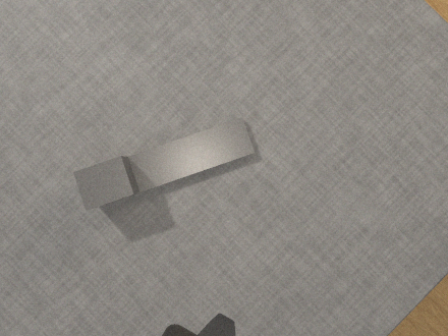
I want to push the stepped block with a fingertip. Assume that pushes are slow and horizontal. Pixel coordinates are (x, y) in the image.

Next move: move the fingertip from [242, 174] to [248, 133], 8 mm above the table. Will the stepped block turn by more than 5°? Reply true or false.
true
